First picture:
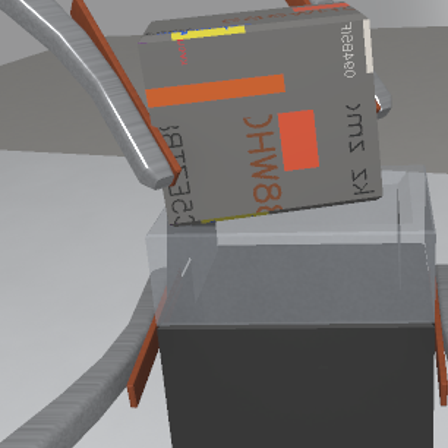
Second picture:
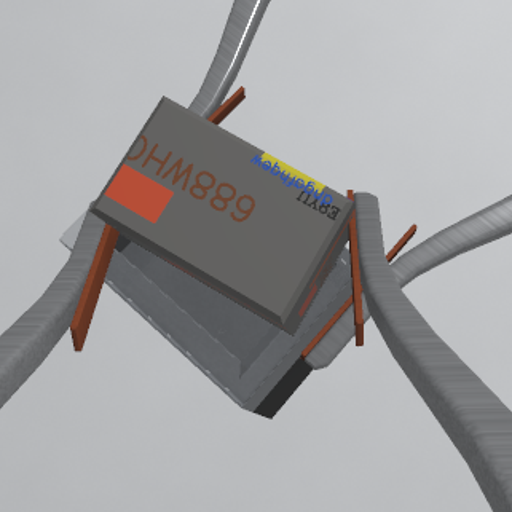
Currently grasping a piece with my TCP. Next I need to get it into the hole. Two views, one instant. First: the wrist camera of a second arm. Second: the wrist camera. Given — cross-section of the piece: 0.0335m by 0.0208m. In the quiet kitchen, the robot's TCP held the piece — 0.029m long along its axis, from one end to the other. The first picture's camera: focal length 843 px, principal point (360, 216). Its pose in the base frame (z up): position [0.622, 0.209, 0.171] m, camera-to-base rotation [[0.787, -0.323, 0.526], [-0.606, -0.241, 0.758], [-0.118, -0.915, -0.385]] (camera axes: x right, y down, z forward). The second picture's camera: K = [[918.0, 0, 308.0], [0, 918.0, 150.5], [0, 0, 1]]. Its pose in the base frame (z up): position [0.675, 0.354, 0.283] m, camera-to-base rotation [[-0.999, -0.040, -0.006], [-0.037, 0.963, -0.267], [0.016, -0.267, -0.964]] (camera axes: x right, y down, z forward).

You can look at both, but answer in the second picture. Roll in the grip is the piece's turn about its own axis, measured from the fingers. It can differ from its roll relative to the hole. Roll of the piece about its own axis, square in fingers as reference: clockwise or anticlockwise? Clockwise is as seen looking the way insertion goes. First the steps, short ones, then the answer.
Across its leading end, its midline runs from (213, 284) to (269, 192)
Square in the fingers, that would run from (241, 291) to (241, 185)
So it's rolled about 31° clockwise
=> Clockwise

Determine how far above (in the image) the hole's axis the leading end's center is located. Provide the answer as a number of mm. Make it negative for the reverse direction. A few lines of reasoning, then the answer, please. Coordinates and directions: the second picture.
Leading end at (241, 237), hole at (208, 250)
Gap along the axis ≈ 2.4 mm
Pushed straight in, it lands at (243, 240)
Its miss has a component of 9.5 px toward the top of the picture
Scale that way ≈ 5.44 px/mm
Offset = 9.5 / 5.44 = 1.7 mm
=> +1.7

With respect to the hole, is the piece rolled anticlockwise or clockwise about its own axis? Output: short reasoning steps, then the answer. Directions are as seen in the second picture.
Across its leading end, its midline runs from (213, 284) to (269, 192)
Matched to the hole, that would run from (205, 278) to (276, 197)
So it's rolled about 11° anticlockwise
=> Anticlockwise

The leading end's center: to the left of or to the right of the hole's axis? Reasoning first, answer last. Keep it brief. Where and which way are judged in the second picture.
Leading end at (241, 237), hole at (208, 250)
Gap along the axis ≈ 2.4 mm
Pushed straight in, it lands at (243, 240)
Its miss has a component of 34.7 px to the right
Scale that way ≈ 5.5 px/mm
Offset = 34.7 / 5.5 = 6.3 mm
=> Right

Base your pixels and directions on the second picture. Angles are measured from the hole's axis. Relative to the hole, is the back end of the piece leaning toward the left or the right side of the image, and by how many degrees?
Toward the right side, 2 degrees

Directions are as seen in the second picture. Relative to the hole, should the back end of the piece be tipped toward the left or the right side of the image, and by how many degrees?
Toward the left side, 2 degrees

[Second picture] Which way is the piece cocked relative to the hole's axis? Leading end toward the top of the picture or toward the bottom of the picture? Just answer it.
Up

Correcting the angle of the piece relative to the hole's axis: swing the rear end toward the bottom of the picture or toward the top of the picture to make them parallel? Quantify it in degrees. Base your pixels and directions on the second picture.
Up, 4°
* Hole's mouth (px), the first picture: (298, 196)
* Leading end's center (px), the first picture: (273, 194)
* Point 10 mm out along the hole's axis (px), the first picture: (296, 141)
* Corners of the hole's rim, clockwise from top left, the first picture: (211, 176), (397, 173), (400, 218), (186, 221)
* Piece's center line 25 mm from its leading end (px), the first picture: (254, 44)
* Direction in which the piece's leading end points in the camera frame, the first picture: [0.08, 0.93, 0.35]
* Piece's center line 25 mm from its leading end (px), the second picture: (223, 210)
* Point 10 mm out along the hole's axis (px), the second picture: (198, 238)
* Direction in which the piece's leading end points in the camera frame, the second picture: [0.04, 0.26, 0.97]
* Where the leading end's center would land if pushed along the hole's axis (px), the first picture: (274, 207)
